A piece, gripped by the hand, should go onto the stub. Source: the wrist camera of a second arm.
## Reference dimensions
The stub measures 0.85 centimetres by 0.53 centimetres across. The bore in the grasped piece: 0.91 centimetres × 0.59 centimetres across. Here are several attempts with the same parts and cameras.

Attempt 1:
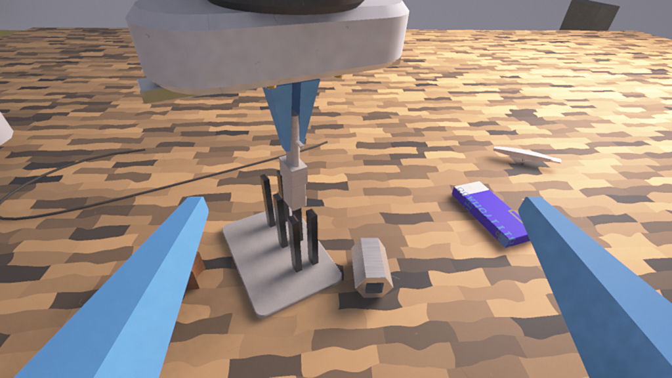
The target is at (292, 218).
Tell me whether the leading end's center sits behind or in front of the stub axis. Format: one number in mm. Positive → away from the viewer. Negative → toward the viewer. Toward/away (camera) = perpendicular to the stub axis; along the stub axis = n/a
3
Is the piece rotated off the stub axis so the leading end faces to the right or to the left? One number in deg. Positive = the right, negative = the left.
-1.3
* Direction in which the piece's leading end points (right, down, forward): [-0.05, 0.77, 0.63]

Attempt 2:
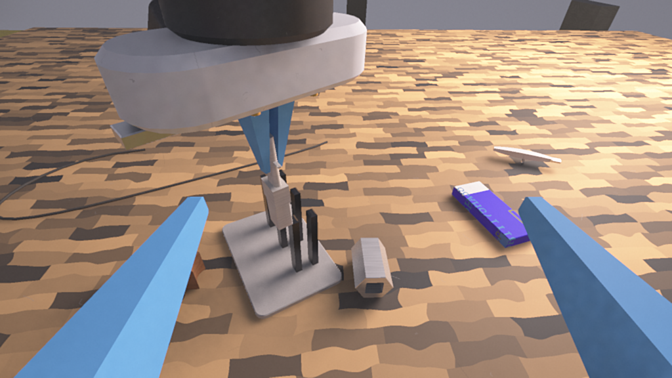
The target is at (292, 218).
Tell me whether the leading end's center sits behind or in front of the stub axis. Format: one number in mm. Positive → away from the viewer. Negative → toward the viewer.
-3
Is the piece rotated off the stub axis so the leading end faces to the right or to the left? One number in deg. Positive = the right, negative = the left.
2.7
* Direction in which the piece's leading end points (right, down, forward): [0.03, 0.79, 0.62]

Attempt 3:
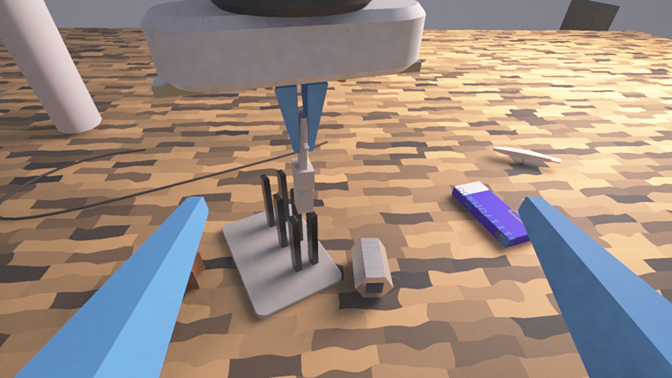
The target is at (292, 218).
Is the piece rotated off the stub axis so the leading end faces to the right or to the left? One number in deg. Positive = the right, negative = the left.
-1.6
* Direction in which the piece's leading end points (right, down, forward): [-0.05, 0.80, 0.59]

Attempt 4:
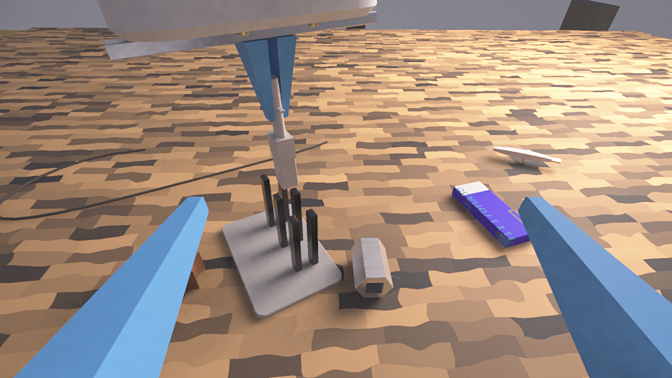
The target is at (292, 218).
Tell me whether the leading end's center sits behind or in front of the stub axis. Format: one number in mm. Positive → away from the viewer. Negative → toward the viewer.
3
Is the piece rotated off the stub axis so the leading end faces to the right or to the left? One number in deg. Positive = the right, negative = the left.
3.2
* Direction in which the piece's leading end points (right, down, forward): [0.05, 0.83, 0.56]

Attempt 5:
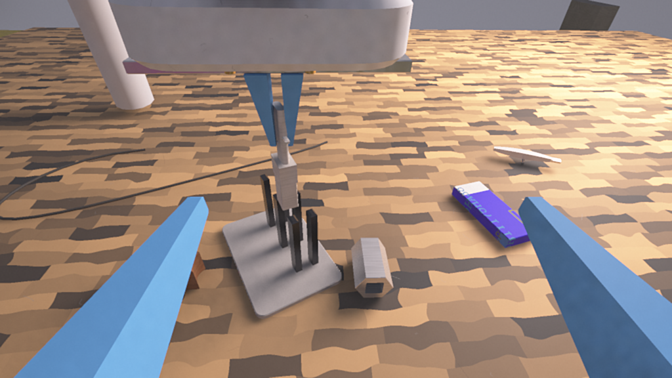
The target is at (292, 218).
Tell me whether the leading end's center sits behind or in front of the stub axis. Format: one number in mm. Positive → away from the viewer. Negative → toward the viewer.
-1
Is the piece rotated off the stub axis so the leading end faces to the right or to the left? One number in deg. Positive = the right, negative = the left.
0.0
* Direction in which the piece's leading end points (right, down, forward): [-0.02, 0.79, 0.61]

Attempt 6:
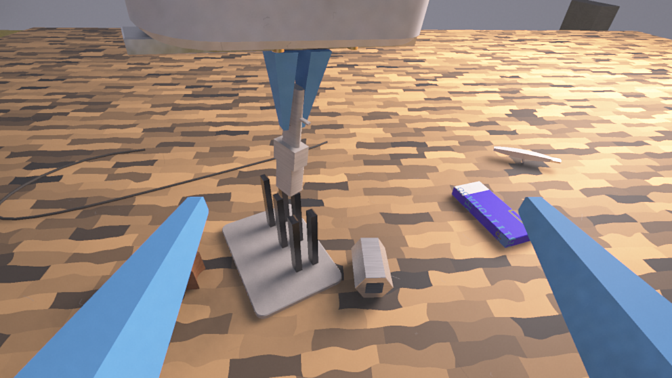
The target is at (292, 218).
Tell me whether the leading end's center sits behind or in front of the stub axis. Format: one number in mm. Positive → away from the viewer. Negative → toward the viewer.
-3
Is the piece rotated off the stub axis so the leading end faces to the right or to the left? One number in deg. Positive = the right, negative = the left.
-6.0
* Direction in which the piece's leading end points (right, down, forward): [-0.13, 0.76, 0.64]

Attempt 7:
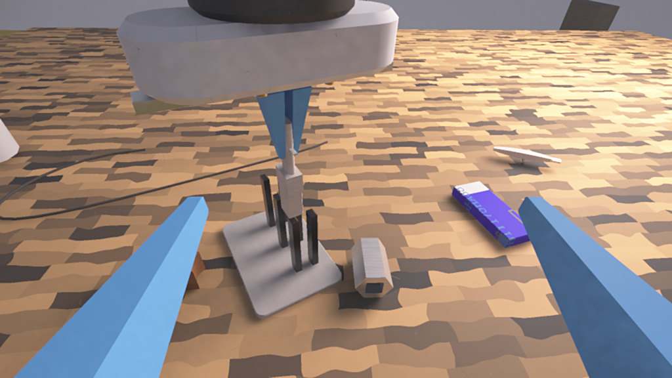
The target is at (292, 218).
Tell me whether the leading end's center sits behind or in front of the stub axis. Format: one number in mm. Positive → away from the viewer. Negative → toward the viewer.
0
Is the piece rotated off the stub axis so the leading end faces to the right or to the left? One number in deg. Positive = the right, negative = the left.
0.0
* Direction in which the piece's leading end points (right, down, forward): [-0.02, 0.79, 0.61]

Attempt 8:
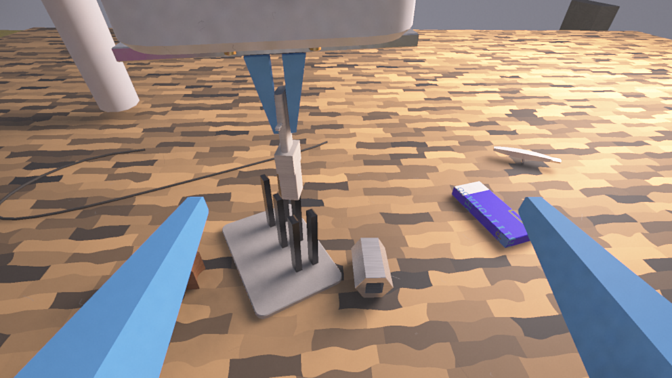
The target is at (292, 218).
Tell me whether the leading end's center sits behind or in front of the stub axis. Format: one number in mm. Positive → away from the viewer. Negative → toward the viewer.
-4
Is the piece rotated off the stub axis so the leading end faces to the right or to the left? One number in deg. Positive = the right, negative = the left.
1.9
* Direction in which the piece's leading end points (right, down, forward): [0.01, 0.78, 0.62]
